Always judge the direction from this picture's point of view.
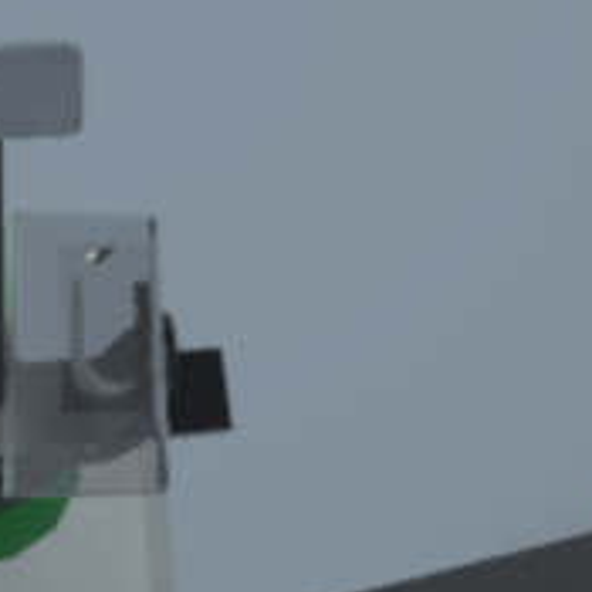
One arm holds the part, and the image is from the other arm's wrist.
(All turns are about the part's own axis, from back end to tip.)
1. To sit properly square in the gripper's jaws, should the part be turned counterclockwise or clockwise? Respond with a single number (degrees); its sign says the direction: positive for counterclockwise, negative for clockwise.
5
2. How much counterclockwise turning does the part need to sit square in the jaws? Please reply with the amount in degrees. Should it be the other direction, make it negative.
5
